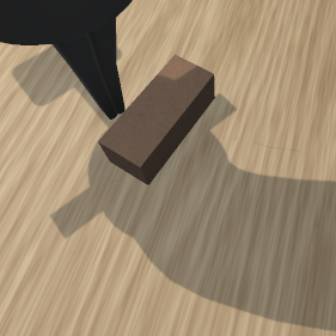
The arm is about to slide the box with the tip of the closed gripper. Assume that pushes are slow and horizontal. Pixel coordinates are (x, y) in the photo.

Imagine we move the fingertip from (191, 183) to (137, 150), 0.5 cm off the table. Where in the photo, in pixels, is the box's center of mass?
(162, 117)

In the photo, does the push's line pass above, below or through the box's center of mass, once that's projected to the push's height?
Below it

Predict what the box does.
It slides, and turns clockwise by about 35° (seen from above).
